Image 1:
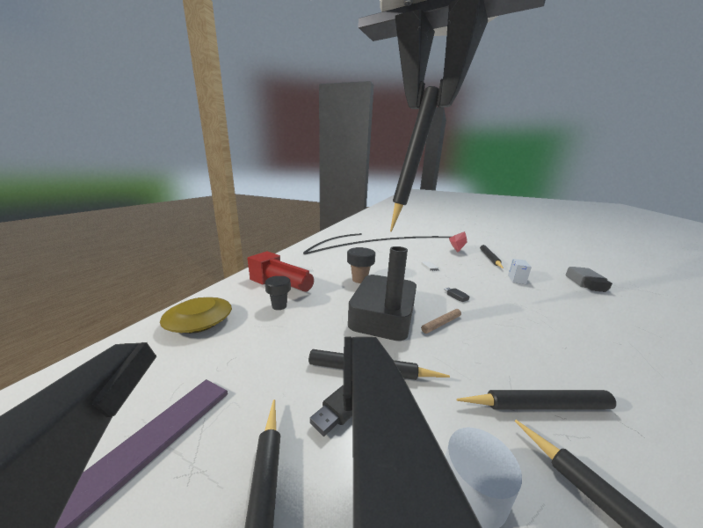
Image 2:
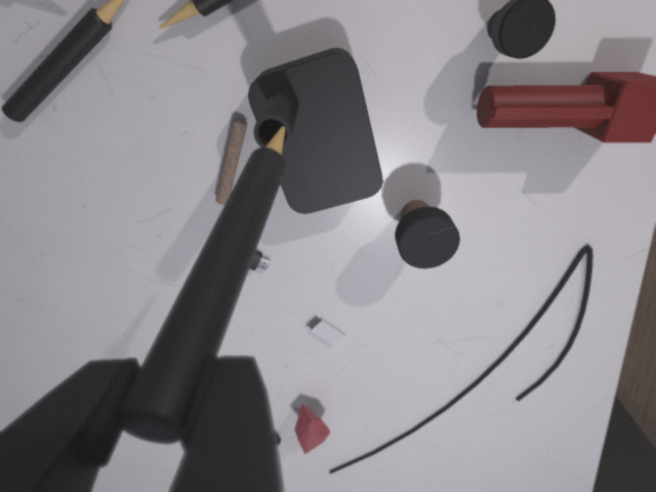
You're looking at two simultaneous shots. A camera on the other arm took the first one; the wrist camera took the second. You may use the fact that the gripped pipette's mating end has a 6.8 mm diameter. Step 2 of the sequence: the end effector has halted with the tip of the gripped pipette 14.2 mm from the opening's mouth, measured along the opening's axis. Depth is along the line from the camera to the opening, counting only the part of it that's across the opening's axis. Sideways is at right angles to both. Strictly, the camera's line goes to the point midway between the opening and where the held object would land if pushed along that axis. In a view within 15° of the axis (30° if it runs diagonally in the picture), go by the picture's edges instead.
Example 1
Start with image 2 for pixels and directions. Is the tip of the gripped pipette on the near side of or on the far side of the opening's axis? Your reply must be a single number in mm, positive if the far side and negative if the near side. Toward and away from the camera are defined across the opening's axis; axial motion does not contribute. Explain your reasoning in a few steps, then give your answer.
Image 2: tip at (283, 128), opening at (272, 133)
Image 1: tip at (390, 231), opening at (398, 248)
Let g be the gap along the axis, d the offset away from image 2's camera, and s the offset to the right in image 2
s ≈ 2.9 mm
In image 2 it looks -3.1 mm out along the axis: 0.3 g + 0.95 d - 0.03 s = -3.1
In image 1 it looks 12.6 mm out along the axis: 0.95 g + 0.21 d + 0.22 s = 12.6
Solving: g = 14.3 mm, d = -7.7 mm
So: -7.7
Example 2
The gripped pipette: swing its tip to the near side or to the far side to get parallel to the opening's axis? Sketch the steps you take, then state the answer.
If it were straight, the gripped pipette would be seen about 16° from end-on
It's seen about 29° from end-on
Its rear end leans 29 - 16 = 13° to the far side, so its tip points to the near side
So: Far side
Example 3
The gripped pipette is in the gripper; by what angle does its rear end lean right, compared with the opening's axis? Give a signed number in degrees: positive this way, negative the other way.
-2
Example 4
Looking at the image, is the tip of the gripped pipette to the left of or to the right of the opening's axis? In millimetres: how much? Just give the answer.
Right, 2.9 mm
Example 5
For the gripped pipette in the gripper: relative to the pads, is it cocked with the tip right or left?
Right
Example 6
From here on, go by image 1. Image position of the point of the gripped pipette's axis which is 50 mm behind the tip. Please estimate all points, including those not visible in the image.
(410, 165)
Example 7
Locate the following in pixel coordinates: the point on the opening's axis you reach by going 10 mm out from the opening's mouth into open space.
(400, 236)
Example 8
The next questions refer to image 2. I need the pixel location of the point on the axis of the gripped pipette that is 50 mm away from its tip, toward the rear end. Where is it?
(242, 222)
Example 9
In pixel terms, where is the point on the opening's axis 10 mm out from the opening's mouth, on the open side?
(269, 141)
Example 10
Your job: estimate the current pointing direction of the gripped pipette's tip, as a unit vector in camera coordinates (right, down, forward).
[0.12, -0.68, 0.72]
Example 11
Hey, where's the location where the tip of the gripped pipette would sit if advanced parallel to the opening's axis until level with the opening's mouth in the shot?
(286, 118)
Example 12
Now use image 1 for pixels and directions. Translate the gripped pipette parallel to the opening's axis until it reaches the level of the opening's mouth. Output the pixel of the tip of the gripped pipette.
(389, 249)
